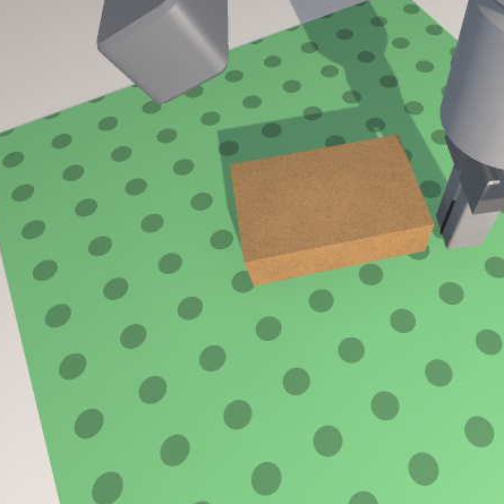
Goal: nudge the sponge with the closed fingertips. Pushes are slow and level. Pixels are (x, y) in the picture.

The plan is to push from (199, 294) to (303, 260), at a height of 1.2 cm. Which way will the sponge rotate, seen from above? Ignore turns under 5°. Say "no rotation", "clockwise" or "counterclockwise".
counterclockwise
